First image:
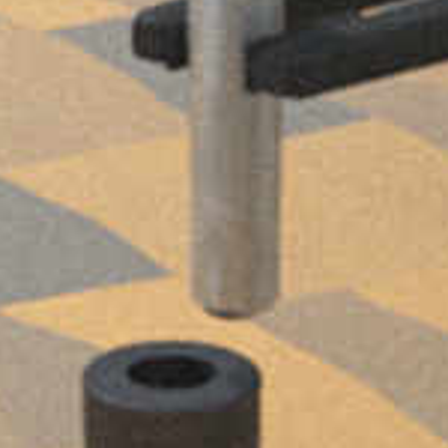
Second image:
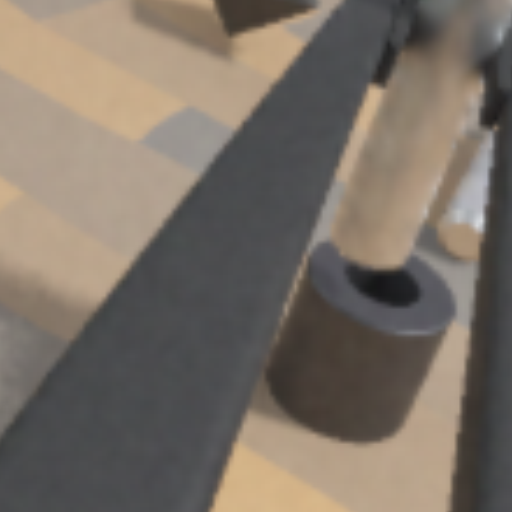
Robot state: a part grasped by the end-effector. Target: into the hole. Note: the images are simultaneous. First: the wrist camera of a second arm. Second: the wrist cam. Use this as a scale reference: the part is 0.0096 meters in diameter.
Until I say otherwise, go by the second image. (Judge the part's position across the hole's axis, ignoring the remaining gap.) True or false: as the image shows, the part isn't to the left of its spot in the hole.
False
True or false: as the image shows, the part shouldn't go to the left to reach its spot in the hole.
True
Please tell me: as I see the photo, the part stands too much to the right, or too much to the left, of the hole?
Too much to the left
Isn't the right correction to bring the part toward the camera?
No
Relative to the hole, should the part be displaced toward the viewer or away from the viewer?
Away from the viewer
